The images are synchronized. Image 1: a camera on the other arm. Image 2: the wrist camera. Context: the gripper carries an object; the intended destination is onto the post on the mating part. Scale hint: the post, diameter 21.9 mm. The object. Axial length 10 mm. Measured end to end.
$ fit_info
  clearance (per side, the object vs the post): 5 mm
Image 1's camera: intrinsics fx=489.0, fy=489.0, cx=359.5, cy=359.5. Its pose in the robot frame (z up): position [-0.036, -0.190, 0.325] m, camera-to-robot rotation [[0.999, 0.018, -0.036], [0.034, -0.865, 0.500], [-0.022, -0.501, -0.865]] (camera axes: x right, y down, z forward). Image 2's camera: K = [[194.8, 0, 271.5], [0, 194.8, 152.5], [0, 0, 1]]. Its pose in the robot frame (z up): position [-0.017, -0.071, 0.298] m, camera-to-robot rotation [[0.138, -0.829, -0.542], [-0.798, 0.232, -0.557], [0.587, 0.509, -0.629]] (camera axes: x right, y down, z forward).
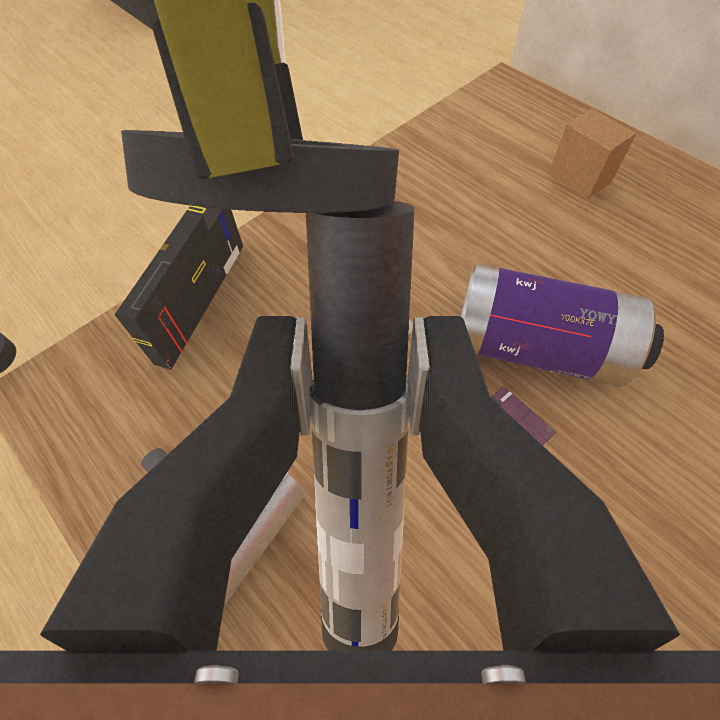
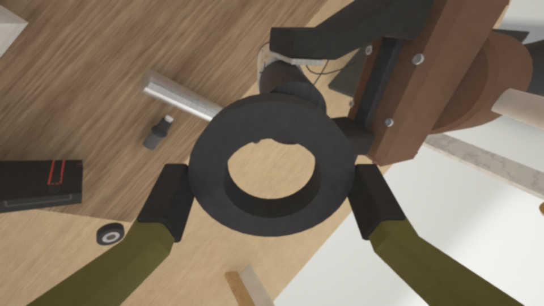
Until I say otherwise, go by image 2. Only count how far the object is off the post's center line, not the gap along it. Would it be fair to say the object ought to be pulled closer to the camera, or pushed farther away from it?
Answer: pulled
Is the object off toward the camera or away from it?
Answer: away
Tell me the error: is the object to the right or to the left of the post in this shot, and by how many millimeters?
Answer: To the left, 10.7 millimeters
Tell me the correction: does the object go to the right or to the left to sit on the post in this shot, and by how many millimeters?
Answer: To the right, 10.7 millimeters
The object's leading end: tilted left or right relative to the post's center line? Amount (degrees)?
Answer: 0.9 deg right
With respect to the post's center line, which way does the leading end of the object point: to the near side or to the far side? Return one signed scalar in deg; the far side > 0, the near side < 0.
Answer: 4.3
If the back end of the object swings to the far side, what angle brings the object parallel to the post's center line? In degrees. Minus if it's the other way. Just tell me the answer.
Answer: 4.3
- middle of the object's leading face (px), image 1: (267, 192)
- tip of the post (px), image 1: (359, 207)
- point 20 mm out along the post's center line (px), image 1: (359, 93)
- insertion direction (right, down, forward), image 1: [0.00, 0.89, 0.45]
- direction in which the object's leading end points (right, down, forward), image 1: [-0.07, 0.91, 0.42]
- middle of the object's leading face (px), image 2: (271, 166)
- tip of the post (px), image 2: (293, 116)
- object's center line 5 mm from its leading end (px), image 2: (271, 174)
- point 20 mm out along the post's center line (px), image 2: (305, 148)
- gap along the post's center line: 2.1 mm
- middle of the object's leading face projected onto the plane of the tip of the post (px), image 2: (271, 162)
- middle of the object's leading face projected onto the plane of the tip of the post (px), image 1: (268, 202)
